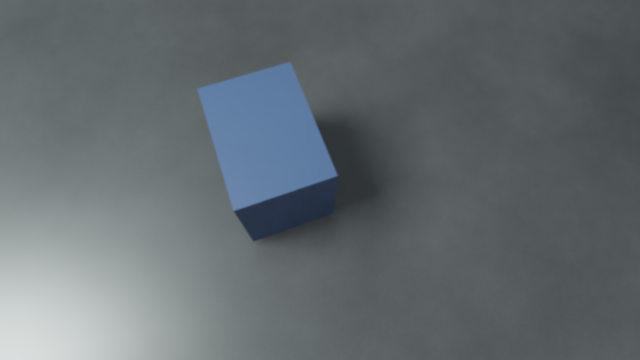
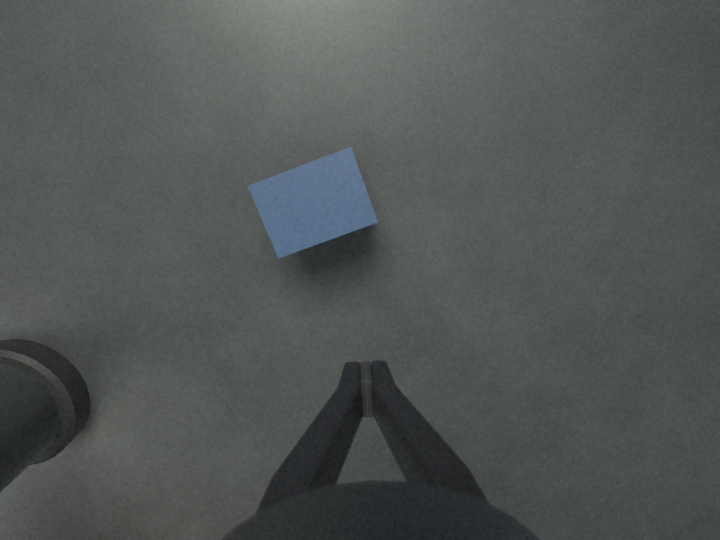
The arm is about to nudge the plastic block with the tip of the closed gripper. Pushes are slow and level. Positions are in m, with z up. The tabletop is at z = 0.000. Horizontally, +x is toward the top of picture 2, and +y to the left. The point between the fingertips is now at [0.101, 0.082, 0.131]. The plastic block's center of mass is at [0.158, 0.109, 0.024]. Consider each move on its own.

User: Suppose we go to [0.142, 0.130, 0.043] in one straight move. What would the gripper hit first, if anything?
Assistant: The plastic block

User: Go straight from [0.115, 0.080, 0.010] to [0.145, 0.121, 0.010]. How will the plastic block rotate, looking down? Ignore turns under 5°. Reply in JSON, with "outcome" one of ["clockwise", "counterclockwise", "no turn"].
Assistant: {"outcome": "clockwise"}

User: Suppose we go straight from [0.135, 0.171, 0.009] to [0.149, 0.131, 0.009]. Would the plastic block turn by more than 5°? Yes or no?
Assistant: No

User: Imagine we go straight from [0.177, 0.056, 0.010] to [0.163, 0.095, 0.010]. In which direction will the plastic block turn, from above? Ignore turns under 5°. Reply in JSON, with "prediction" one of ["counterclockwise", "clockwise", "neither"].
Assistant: {"prediction": "neither"}

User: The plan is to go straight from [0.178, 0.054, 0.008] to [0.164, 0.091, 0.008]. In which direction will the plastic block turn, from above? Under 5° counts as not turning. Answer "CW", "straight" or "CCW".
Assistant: straight

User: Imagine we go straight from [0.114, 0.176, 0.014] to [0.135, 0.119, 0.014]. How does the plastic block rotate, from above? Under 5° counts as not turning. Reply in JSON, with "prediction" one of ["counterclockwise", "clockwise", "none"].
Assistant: {"prediction": "counterclockwise"}

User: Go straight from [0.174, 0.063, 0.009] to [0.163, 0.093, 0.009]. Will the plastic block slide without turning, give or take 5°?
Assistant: Yes.
